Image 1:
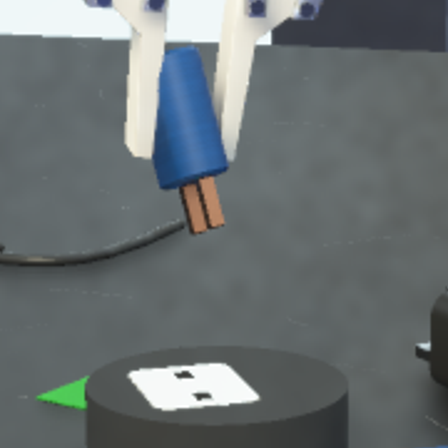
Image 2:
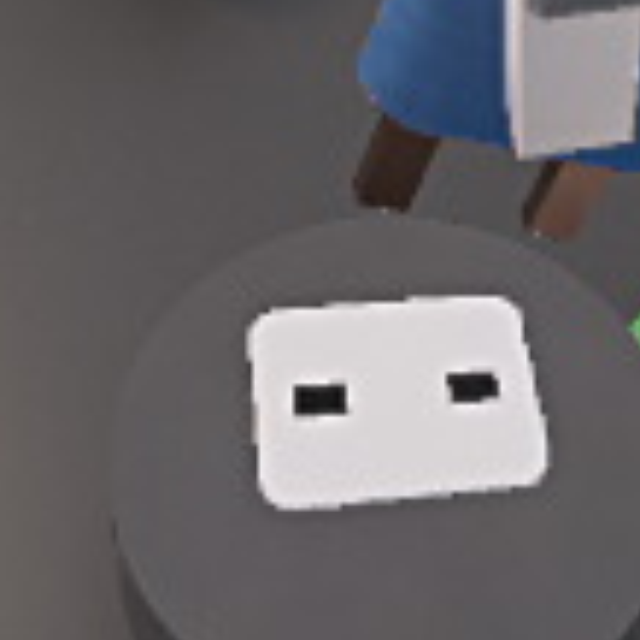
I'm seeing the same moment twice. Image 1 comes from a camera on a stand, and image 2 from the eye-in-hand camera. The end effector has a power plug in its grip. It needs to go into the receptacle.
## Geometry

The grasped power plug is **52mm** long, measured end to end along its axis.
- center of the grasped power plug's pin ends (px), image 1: [207, 230]
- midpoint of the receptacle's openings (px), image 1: [192, 385]
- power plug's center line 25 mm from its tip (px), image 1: [186, 148]
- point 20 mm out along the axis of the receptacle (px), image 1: [192, 321]
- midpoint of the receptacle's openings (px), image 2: [397, 393]
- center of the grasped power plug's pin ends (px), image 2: [463, 215]
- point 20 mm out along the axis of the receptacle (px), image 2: [409, 309]
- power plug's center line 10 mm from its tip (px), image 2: [494, 150]
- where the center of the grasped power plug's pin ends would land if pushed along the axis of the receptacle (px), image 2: [427, 427]
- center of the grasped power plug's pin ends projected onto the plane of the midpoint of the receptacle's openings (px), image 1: [209, 380]
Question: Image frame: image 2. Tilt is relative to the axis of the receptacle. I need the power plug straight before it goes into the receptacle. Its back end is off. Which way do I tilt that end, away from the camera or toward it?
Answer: Toward the camera.
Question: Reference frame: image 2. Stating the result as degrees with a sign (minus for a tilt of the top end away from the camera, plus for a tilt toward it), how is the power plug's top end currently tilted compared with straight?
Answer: -14°
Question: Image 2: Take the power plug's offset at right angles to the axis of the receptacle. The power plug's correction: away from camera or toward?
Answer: Away from the camera.
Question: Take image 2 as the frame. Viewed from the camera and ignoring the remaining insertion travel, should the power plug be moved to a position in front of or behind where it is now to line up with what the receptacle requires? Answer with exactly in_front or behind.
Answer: behind
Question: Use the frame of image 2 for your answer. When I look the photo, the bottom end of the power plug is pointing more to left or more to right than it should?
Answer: left
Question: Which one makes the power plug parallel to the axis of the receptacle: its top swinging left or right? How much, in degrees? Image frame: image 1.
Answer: right, 14°
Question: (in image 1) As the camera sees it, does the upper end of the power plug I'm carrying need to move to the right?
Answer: Yes
